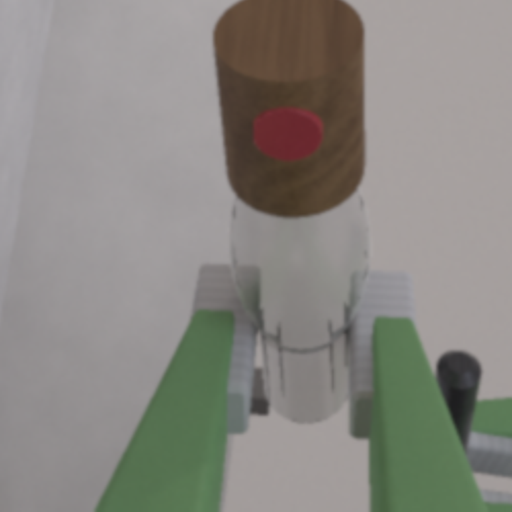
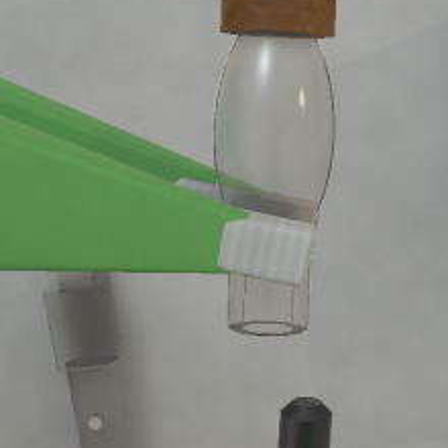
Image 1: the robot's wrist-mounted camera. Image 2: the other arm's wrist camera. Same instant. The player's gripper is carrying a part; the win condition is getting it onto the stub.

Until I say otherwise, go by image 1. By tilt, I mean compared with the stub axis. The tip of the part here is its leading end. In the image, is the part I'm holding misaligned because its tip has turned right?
Yes

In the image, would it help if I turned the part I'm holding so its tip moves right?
No

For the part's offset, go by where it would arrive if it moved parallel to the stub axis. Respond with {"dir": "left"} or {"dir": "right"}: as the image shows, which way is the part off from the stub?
{"dir": "left"}

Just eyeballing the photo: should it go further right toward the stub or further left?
It should go further right.

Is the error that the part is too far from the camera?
No

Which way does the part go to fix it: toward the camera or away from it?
Away from the camera, 9 mm.

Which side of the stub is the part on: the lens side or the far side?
the lens side

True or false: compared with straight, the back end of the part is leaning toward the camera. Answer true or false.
true

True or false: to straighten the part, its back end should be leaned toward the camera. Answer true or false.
false
